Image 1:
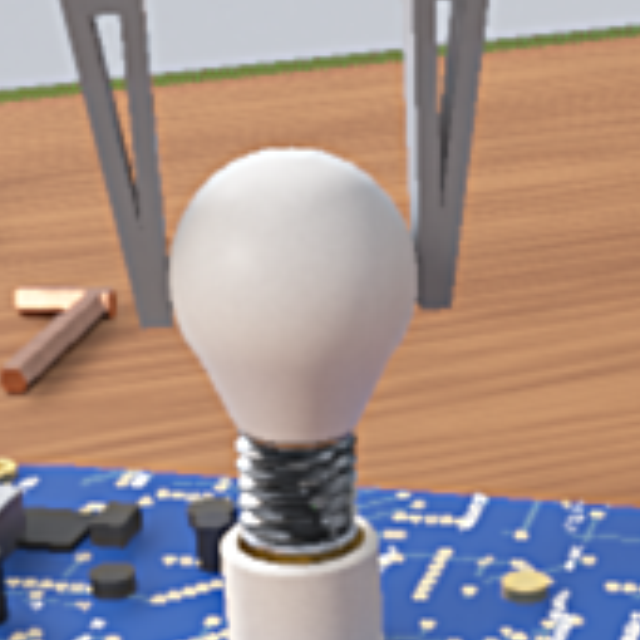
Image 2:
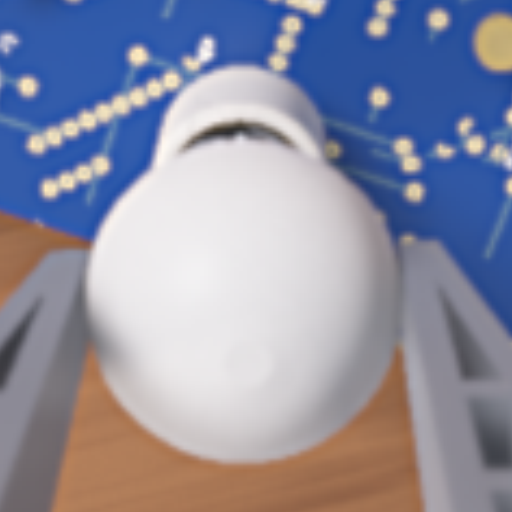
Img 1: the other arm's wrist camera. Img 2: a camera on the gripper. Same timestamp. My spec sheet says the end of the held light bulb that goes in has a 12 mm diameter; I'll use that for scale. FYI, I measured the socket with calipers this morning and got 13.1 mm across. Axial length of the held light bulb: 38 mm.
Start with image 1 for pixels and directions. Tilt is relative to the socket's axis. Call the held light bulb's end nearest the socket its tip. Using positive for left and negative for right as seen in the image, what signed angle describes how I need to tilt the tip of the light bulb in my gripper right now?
-2°

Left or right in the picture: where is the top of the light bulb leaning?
Right

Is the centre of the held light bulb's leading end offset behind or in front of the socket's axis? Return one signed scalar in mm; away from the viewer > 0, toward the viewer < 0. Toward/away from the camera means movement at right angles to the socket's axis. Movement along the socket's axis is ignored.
0.4

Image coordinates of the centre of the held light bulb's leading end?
x=299, y=533

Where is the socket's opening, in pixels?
x=300, y=538

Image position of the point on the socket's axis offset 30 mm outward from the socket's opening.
x=281, y=243

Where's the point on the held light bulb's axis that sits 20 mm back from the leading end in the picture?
x=295, y=340

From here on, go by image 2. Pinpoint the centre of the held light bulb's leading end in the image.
x=238, y=187

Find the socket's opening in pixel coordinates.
x=239, y=191

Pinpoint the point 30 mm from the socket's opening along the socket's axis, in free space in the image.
x=229, y=324

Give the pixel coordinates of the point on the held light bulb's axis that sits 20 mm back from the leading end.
x=242, y=269

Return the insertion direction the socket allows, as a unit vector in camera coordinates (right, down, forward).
[0.02, -0.26, 0.97]

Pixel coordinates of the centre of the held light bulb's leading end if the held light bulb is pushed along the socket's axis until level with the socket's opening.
x=238, y=186

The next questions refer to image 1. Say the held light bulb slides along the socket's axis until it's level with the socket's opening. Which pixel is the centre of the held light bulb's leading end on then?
x=299, y=536
